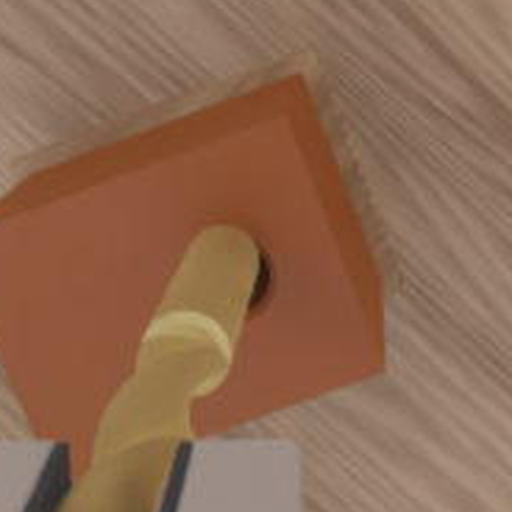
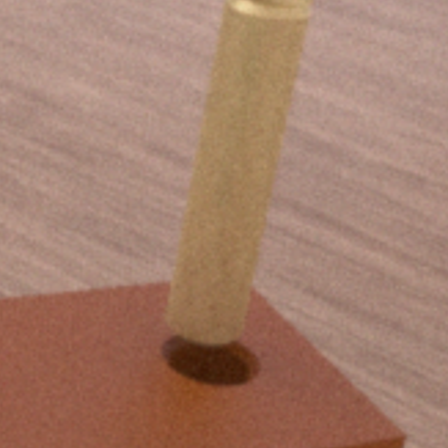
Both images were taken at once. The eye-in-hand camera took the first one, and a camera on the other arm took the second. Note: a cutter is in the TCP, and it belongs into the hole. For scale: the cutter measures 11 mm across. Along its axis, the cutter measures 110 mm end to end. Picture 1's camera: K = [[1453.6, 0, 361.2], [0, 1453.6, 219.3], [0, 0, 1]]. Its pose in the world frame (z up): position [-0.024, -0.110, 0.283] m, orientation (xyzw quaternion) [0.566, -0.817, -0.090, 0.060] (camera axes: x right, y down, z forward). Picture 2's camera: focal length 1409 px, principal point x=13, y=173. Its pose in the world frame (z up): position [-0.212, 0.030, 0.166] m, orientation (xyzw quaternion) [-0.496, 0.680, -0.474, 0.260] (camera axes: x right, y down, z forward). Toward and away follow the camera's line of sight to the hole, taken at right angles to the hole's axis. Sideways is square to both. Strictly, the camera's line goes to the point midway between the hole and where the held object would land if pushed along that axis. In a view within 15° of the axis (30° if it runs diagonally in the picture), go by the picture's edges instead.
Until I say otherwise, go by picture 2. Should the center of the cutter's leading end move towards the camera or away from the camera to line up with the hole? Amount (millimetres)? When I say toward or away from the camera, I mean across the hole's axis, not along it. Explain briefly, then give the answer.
Picture 2: leading end at x=202, y=330, hole at x=210, y=358
Picture 1: leading end at x=224, y=258, hole at x=232, y=279
Let g be the gap along the axis, d the offset away from picture 2's camera, and s the offset to the right in picture 2
s ≈ -1.9 mm
In picture 2 it looks 3.7 mm out along the axis: 0.86 g + 0.51 d = 3.7
In picture 1 it looks -2.7 mm out along the axis: 0.27 g - 0.96 d - 0.09 s = -2.7
Solving: g = 2.2 mm, d = 3.6 mm
Answer: 3.6 mm towards

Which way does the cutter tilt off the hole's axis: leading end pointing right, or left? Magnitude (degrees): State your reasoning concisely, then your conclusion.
Leading end at x=202, y=330
30 mm back along its center line: x=241, y=136
If it were straight, that would be at x=241, y=136
The difference has a component of 0.0 px right
At about 7.61 px/mm, that's 0.0 / 7.61 = 0.0 mm
Its rear end leans asin(0.0 / 30) = 0° that way
Answer: 0°

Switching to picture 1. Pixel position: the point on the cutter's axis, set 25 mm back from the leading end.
x=206, y=302

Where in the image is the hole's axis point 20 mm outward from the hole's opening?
x=219, y=315

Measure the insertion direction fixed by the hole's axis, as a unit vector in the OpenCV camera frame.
[0.00, -0.21, 0.98]

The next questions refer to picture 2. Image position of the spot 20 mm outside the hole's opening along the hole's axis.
x=236, y=231

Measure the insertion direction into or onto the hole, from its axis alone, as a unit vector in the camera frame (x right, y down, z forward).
[-0.12, 0.90, 0.42]

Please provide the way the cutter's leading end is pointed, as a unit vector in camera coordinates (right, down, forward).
[-0.12, 0.90, 0.42]

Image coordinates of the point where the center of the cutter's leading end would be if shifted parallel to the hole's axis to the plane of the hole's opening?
x=199, y=342

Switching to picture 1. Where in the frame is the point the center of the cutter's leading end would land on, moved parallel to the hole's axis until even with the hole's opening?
x=225, y=254
